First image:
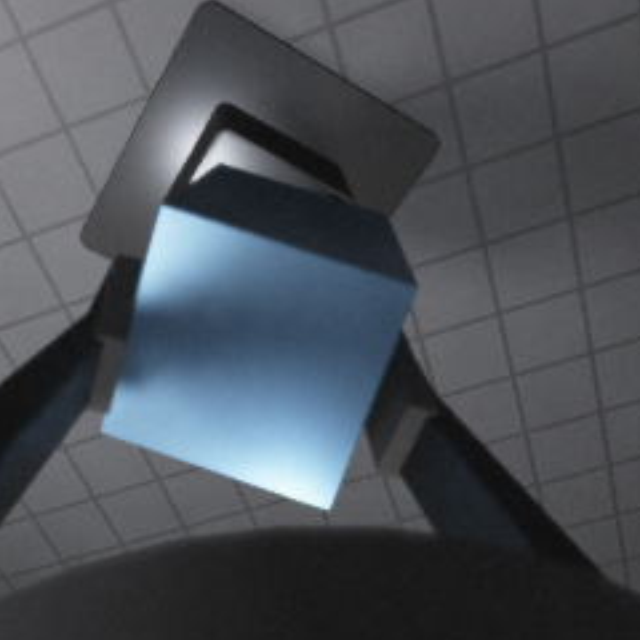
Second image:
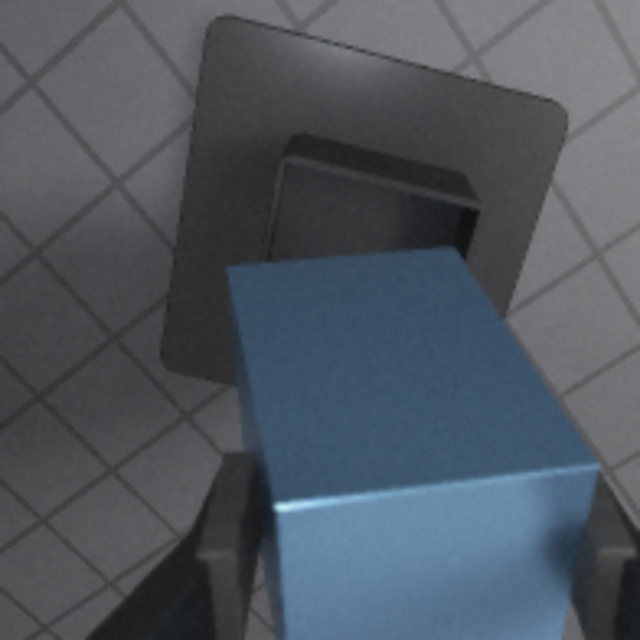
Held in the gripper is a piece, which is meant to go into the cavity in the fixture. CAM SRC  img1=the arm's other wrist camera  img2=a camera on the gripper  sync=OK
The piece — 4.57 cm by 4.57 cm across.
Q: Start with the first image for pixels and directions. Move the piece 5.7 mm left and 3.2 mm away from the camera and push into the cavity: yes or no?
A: No. Tilt the piece's tail end 6.6 deg right and 13.7 deg away from the camera, pivoting on its tip. Turn it 14.1 deg clockwise, as seen from its tail end. Then make that move, and slide it straight in.
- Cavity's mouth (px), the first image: (251, 232)
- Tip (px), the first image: (276, 268)
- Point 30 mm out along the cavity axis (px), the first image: (256, 275)
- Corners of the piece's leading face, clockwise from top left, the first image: (220, 162), (387, 214), (329, 369), (174, 318)
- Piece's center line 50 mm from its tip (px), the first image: (259, 325)
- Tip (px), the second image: (343, 355)
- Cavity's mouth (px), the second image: (360, 281)
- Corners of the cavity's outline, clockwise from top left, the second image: (285, 161), (480, 210), (427, 388), (249, 348)
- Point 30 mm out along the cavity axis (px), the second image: (361, 324)
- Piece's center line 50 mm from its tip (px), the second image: (398, 507)
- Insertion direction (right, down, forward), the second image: [0.00, -0.48, 0.88]
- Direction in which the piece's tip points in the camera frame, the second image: [-0.20, -0.61, 0.77]
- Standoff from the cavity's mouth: 34.4 mm
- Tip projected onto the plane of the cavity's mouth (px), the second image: (345, 303)
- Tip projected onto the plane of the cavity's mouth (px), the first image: (268, 220)
